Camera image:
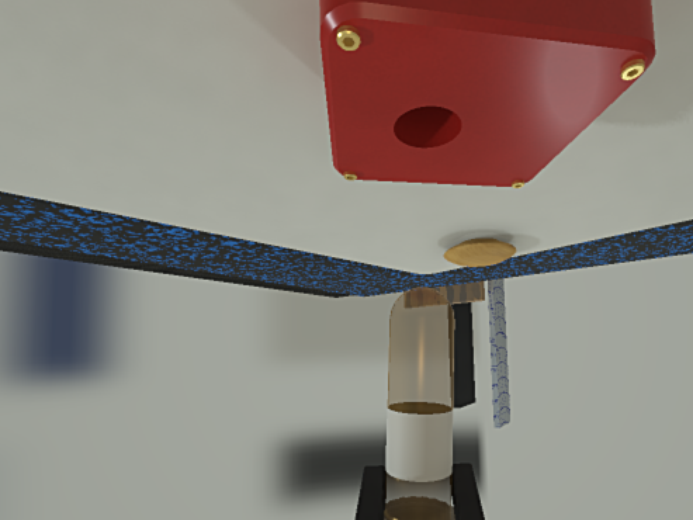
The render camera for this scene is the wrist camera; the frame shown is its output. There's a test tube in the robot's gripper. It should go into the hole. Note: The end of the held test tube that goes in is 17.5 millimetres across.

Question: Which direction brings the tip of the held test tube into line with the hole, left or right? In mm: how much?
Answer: right, 2.7 mm

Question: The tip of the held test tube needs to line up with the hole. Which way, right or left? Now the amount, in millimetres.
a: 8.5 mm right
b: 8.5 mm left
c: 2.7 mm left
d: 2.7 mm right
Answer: d

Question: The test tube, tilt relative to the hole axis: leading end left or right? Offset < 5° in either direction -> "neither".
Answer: neither

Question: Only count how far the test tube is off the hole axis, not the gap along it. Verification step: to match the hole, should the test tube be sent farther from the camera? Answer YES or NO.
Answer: NO

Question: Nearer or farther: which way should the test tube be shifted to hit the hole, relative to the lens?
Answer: Nearer
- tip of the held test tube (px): [422, 288]
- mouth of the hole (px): [427, 129]
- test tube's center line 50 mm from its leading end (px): [418, 475]
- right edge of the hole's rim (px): [461, 127]
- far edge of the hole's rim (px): [427, 147]
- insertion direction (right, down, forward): [-0.03, -1.00, 0.07]
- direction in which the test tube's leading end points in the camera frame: [0.02, -1.00, 0.05]
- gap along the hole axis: 42.9 mm
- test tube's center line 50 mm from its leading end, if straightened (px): [428, 477]
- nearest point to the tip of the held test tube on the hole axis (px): [432, 285]
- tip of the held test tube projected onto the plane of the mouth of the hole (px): [417, 136]
